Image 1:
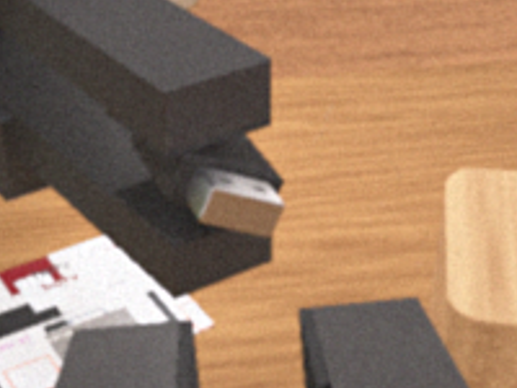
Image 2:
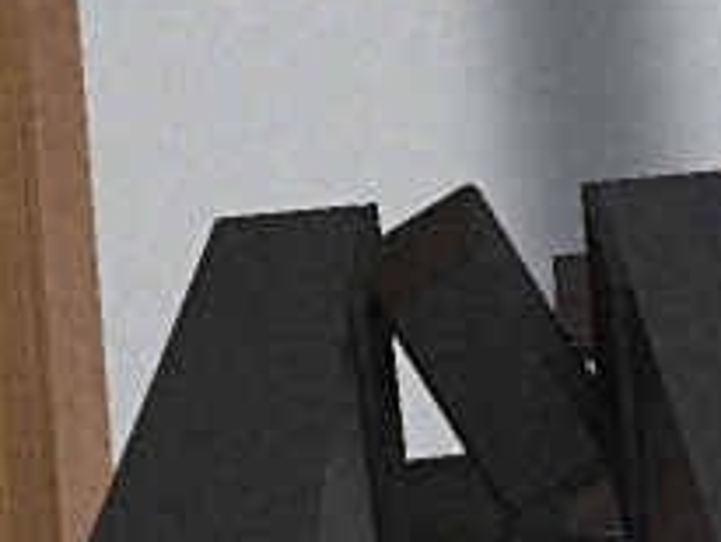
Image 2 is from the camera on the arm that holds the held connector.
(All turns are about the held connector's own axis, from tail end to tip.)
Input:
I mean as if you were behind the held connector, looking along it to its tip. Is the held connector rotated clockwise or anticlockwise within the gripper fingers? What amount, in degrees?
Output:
Anticlockwise, 26°
